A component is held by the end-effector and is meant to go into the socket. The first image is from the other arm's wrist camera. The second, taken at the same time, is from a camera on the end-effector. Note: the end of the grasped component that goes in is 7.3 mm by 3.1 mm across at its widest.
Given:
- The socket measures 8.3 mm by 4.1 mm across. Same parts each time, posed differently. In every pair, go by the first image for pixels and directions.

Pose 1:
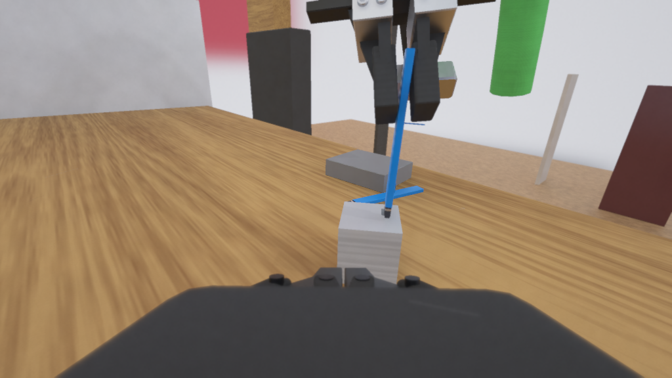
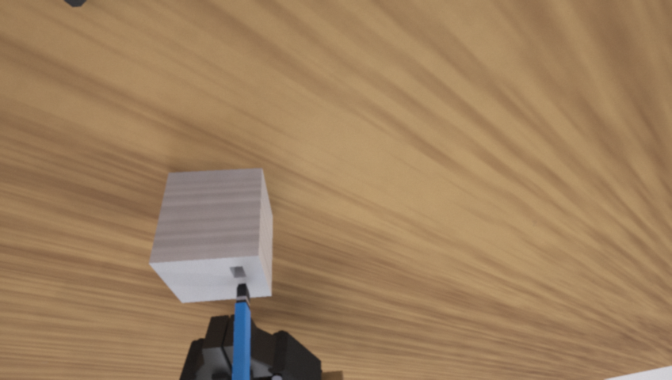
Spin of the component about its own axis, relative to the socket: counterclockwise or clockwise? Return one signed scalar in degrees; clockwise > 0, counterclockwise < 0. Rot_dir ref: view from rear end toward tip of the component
0
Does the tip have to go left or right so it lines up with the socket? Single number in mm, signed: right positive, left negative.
-1.1
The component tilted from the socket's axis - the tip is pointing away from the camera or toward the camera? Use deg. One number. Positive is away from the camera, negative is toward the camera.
0
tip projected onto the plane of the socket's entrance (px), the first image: [386, 218]

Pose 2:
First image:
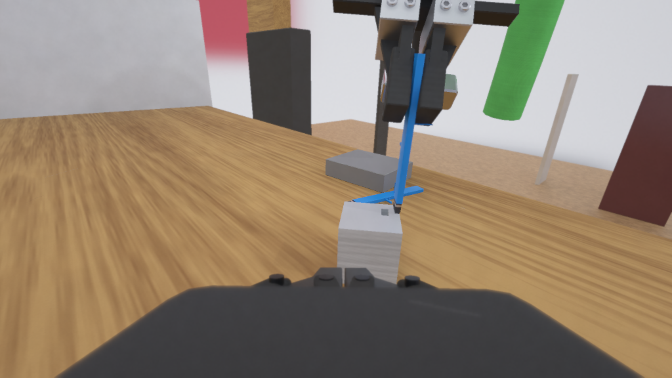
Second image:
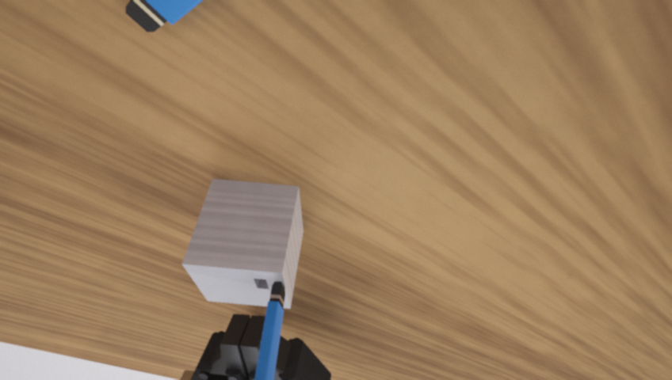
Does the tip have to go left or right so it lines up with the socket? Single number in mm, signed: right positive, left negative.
-6.2
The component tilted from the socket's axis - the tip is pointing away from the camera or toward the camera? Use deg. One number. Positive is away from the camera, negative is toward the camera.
2
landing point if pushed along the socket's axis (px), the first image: [396, 211]

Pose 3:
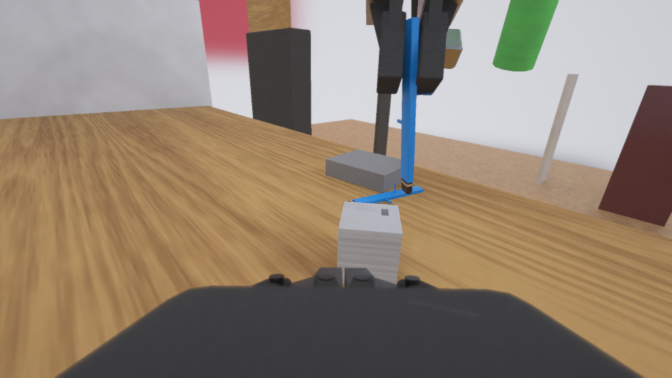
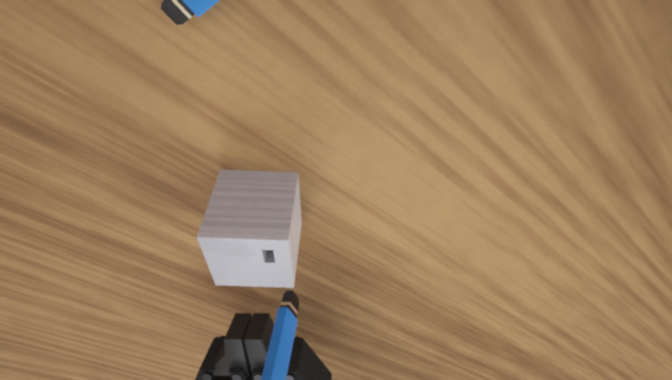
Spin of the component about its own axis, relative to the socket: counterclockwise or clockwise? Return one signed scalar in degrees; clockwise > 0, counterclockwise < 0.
-18
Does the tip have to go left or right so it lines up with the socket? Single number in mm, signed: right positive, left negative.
-10.4
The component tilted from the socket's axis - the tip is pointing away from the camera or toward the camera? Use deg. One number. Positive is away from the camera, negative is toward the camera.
2
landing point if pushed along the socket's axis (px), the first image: [403, 215]
